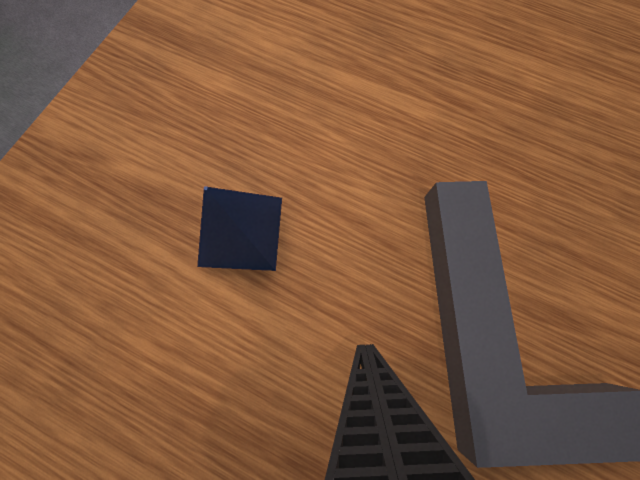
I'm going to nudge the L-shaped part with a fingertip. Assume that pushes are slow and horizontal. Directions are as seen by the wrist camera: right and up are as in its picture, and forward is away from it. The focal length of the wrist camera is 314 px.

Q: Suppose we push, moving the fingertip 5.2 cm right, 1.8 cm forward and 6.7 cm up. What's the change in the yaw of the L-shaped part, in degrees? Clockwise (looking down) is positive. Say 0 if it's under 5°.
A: 11

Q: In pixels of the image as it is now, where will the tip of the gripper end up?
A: (456, 215)

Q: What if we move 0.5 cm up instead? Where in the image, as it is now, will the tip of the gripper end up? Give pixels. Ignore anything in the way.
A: (365, 340)

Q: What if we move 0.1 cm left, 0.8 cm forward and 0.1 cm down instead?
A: (360, 346)

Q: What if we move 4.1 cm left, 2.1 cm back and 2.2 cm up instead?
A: (275, 316)

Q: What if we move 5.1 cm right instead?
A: (470, 350)
